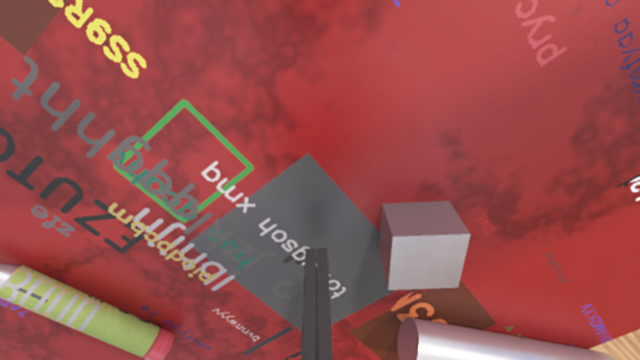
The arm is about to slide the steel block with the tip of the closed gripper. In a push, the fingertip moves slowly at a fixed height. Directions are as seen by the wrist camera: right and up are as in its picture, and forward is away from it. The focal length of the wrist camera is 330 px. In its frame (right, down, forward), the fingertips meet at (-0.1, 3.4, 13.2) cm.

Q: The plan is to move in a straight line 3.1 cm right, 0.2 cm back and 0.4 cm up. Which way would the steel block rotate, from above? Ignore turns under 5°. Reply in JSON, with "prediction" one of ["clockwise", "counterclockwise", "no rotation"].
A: {"prediction": "no rotation"}

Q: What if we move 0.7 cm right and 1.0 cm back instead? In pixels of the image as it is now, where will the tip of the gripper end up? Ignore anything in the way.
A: (335, 272)

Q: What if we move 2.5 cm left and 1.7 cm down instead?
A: (254, 308)
